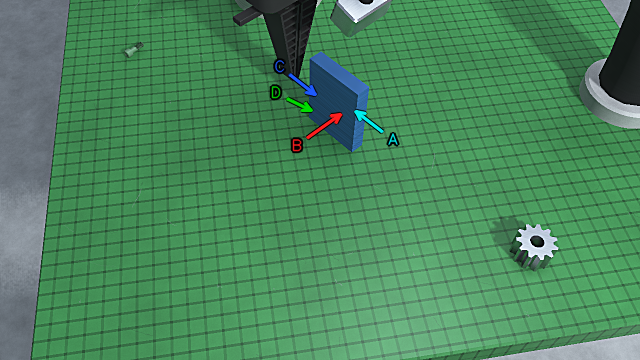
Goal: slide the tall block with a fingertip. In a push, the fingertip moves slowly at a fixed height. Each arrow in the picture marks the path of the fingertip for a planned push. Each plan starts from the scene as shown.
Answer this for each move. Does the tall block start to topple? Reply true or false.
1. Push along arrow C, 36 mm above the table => false
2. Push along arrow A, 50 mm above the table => false
